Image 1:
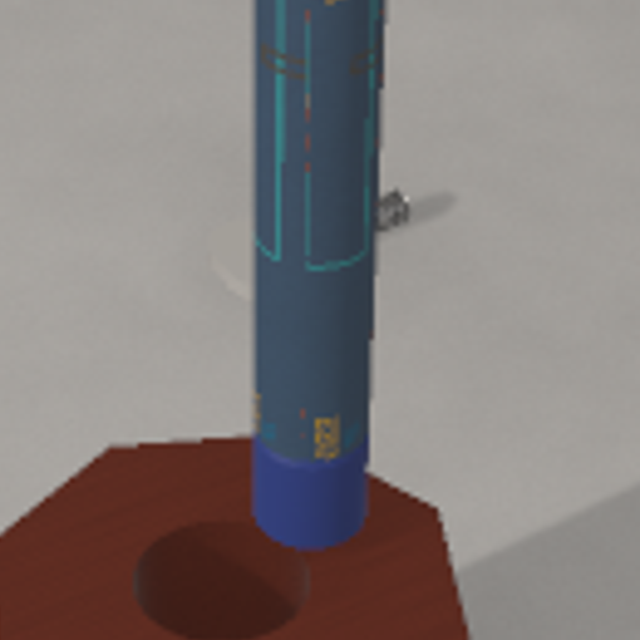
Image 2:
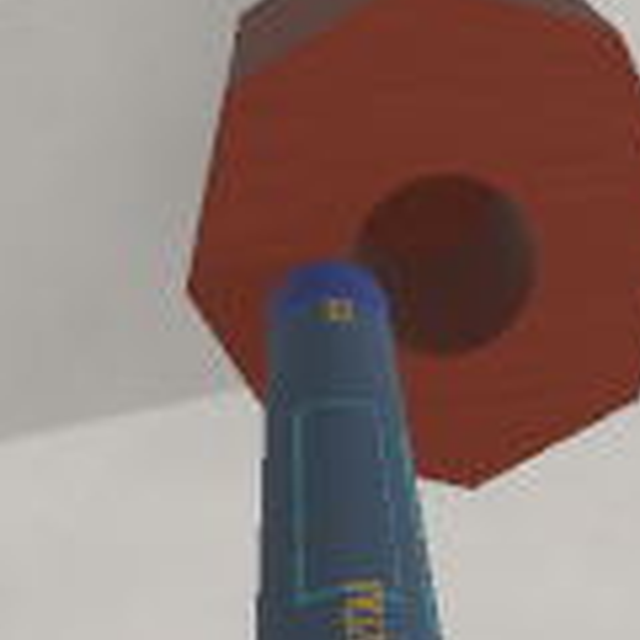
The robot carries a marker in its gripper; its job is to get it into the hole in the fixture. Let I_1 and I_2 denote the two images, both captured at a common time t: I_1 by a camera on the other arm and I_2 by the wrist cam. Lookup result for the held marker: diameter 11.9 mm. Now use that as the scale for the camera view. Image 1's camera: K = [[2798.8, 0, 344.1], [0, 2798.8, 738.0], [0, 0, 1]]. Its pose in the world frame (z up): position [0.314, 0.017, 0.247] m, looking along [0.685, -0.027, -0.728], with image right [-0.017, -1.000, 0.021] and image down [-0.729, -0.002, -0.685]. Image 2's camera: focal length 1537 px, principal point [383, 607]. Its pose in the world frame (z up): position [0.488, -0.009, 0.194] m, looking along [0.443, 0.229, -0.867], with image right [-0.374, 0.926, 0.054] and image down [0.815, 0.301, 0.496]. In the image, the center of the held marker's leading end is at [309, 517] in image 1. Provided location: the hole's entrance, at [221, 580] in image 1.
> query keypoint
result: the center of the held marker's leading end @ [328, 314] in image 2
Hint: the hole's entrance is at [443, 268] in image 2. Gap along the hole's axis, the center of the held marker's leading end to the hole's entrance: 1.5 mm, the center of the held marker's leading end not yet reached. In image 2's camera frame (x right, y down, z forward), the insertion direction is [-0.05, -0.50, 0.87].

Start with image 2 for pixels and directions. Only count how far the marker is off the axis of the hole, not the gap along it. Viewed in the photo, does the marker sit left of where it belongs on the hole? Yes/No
Yes
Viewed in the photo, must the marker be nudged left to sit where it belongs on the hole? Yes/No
No
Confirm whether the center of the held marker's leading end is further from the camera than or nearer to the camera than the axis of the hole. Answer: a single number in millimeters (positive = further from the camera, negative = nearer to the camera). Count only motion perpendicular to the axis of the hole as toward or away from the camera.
2.0
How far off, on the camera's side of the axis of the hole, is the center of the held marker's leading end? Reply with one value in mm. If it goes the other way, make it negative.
-2.0
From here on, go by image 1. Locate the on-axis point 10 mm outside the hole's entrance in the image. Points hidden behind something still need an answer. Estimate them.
[220, 509]
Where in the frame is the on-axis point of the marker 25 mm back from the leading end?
[313, 330]
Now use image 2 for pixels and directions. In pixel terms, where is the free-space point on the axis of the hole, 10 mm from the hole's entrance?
[453, 300]
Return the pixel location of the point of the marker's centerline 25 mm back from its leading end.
[334, 410]
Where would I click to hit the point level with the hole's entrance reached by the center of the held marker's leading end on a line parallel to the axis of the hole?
[327, 309]
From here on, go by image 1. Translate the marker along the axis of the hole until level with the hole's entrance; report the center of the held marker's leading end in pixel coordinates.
[309, 528]
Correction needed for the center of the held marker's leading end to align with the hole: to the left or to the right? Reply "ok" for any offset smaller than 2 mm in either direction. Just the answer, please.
Left
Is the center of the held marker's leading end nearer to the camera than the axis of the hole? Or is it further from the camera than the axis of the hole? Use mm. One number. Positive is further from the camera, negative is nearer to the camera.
8.1
